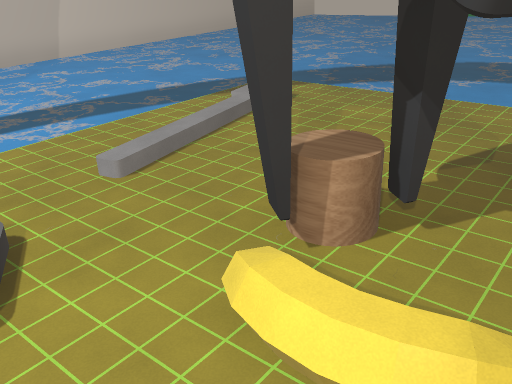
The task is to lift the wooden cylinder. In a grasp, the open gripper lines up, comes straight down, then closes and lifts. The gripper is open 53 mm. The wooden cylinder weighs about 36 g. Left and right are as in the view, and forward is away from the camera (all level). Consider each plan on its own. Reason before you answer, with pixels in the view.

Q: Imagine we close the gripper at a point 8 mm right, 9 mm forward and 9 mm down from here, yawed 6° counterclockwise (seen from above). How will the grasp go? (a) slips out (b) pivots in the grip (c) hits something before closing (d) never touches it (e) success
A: Open fingertips: (303, 222) and (404, 202)
Their height above the table: 8 mm
Way in: a finger hits the wooden cylinder at (297, 151).
Answer: c

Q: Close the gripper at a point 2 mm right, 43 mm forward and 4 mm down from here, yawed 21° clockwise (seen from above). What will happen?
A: Open fingertips: (281, 175) and (383, 177)
Their height above the table: 12 mm
Way in: clear.
The fingers overlap it by 28 mm from their tips.
They only catch its edge, so the first finger pushes it aside.
Answer: A finger catches its edge, and pushes it aside.

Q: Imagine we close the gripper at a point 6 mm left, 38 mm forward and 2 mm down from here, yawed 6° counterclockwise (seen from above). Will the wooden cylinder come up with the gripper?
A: Open fingertips: (269, 185) and (362, 169)
Their height above the table: 14 mm
Way in: clear.
The fingers overlap it by 26 mm from their tips.
They meet a corner or a slope.
That's too steep for friction to hold.
Answer: No.

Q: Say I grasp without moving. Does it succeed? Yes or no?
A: Open fingertips: (284, 212) and (396, 197)
Their height above the table: 16 mm
Way in: clear.
The fingers overlap it by 24 mm from their tips.
Width at the pads: 42 mm
Once gripped, the pads press on it about 10° from head-on.
Weight: about 36 g
Center of mass: (332, 184), 15 mm horizontally from the middle of where it's gripped
The pads can hold that.
Answer: Yes

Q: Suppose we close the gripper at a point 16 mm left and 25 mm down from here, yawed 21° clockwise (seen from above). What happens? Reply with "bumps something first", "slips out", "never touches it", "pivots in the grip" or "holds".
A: Open fingertips: (249, 250) and (364, 255)
Their height above the table: -8 mm
Way in: a finger hits the wooden cylinder at (375, 155).
Answer: bumps something first

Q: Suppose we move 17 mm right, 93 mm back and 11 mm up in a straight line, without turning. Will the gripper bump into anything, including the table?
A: Path of the gripper's tip: (341, 204) to (469, 324)
Height above the table: 16 mm to 27 mm
After 48 mm, a finger hits the banana at (312, 272).
Answer: Yes

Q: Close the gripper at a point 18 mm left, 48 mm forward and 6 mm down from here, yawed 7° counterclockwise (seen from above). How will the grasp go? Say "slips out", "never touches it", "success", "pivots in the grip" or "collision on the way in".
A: Open fingertips: (246, 184) and (337, 168)
Their height above the table: 11 mm
Way in: clear.
Between the pads: nothing. They close 7 mm to the side of it.
Answer: never touches it

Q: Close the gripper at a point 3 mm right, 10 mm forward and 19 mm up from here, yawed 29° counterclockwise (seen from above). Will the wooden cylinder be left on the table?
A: Open fingertips: (305, 172) and (379, 142)
Their height above the table: 35 mm
Way in: clear.
The fingers overlap it by 5 mm from their tips.
Width at the pads: 43 mm
Once gripped, the pads press on it head-on.
Weight: about 36 g
Center of mass: (332, 184), 5 mm horizontally from the middle of where it's gripped
The pads can hold that.
Answer: No.
